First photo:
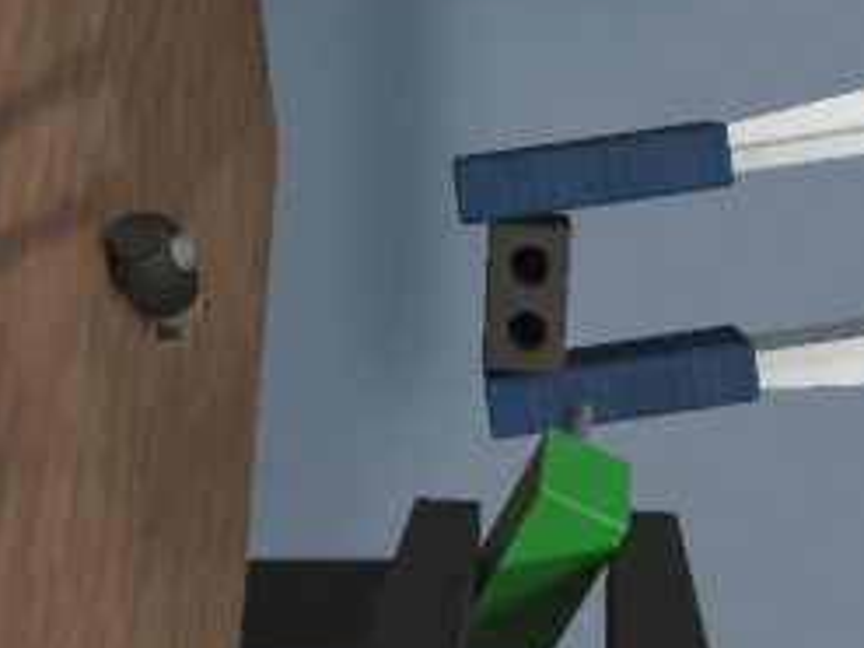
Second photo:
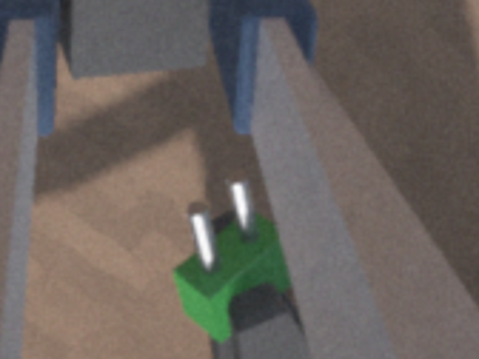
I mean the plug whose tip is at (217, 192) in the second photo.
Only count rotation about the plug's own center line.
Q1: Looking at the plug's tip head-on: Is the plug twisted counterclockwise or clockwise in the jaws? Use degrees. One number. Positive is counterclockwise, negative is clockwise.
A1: +23.4

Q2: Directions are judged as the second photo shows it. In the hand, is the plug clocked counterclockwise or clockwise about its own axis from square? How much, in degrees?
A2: Counterclockwise, 23.4°
